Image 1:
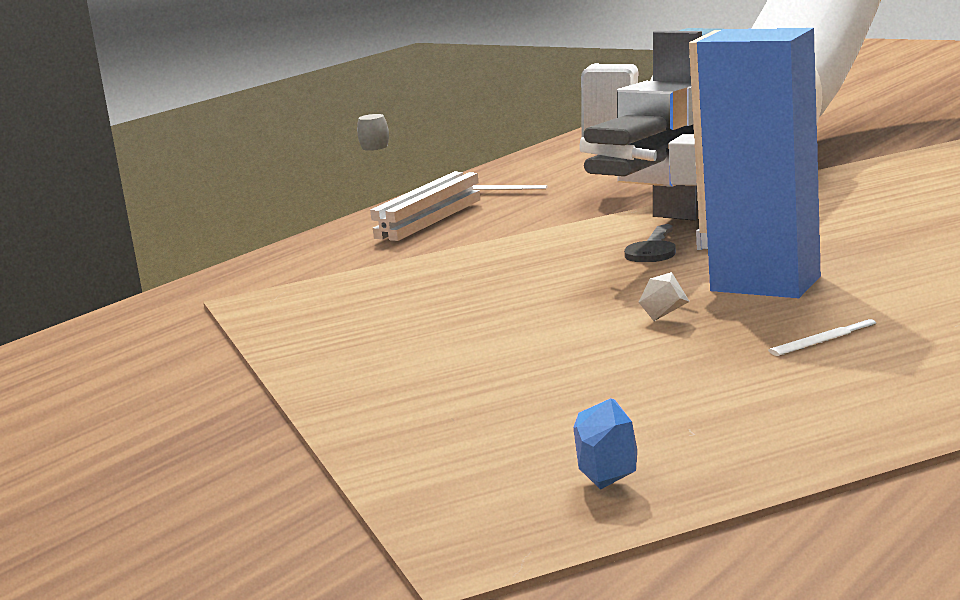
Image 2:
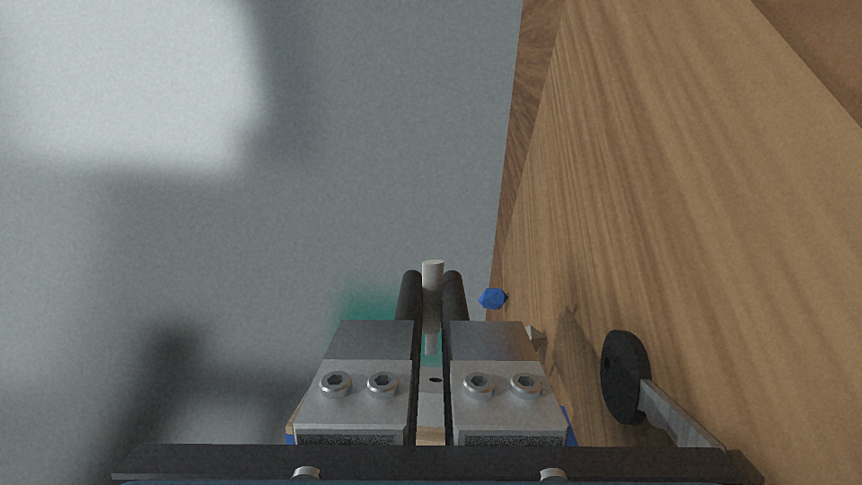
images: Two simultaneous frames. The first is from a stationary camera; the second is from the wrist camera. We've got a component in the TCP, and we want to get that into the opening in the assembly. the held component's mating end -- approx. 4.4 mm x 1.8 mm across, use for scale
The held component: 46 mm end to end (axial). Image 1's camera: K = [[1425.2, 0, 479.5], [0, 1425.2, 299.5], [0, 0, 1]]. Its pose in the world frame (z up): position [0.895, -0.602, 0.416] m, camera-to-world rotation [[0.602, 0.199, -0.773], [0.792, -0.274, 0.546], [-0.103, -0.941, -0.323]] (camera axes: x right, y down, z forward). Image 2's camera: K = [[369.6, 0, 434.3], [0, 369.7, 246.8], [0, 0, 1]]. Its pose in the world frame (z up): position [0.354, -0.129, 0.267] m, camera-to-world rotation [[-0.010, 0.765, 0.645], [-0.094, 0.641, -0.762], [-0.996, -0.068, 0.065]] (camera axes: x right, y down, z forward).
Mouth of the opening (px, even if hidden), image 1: x=676, y=159
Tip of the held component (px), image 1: x=655, y=156
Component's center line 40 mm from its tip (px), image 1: x=590, y=146
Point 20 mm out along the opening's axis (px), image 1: x=632, y=158
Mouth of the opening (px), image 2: x=435, y=379
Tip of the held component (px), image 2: x=430, y=353
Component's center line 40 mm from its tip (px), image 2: x=432, y=276
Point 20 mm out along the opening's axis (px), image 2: x=438, y=331
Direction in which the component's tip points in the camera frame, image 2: [-0.02, 0.77, 0.64]
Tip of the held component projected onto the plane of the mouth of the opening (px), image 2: x=429, y=369
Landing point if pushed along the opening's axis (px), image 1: x=670, y=156
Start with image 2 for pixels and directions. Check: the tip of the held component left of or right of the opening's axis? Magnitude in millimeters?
Left, 2.4 mm
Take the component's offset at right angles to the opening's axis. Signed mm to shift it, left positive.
-2.4 mm
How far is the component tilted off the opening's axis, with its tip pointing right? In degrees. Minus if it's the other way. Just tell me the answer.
1
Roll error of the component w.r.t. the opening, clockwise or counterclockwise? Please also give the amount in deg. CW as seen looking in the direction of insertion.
Unclear from this view: somewhere between 9 degrees counterclockwise and 39 degrees counterclockwise. A closer look or another angle would help.
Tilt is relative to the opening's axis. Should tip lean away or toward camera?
toward
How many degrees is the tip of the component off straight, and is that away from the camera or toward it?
22°, away from the camera
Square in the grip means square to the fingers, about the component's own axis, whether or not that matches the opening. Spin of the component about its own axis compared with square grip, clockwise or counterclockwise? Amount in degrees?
Can't tell exactly from this view: somewhere between 18 degrees clockwise and 12 degrees counterclockwise. I'd look again from closer, or from another side.
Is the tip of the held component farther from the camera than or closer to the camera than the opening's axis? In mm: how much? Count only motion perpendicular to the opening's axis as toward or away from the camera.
Farther, 5.9 mm
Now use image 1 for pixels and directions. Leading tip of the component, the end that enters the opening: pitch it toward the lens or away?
Away
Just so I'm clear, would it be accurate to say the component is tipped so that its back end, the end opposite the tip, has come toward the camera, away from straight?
No
